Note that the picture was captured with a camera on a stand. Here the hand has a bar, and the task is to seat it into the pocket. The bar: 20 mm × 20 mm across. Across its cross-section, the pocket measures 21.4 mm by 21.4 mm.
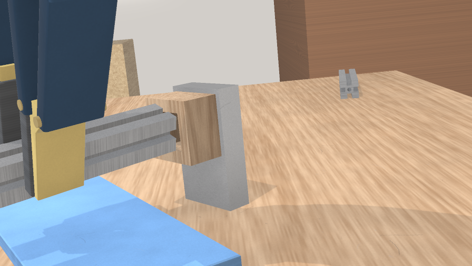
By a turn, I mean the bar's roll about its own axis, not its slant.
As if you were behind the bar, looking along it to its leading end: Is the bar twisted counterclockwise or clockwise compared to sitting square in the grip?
Counterclockwise
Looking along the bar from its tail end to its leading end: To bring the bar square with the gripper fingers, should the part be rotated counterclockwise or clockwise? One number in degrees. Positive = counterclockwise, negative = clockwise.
-6
